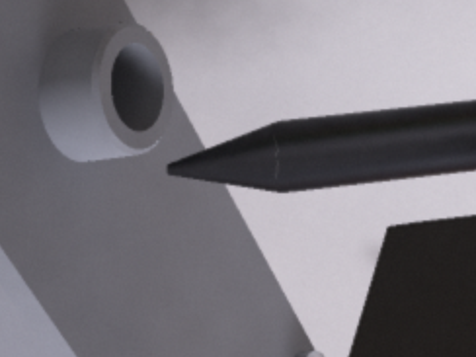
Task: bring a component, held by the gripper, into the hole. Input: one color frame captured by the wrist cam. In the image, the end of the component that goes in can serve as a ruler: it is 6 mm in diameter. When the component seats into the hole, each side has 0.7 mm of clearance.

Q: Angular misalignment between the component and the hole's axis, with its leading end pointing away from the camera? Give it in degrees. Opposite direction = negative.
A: -17

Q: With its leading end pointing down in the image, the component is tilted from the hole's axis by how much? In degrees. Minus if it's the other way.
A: -2

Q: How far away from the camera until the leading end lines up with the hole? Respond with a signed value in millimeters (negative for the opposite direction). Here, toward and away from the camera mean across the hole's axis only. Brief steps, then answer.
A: Leading end at (168, 169), hole at (138, 87)
Gap along the axis ≈ 3.1 mm
Pushed straight in, it lands at (133, 173)
Its miss has a component of 11.6 px closer to the camera
Scale that way ≈ 7.25 px/mm
Offset = 11.6 / 7.25 = 1.6 mm
Final answer: 1.6
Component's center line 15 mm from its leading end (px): (356, 148)
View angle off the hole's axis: 57°
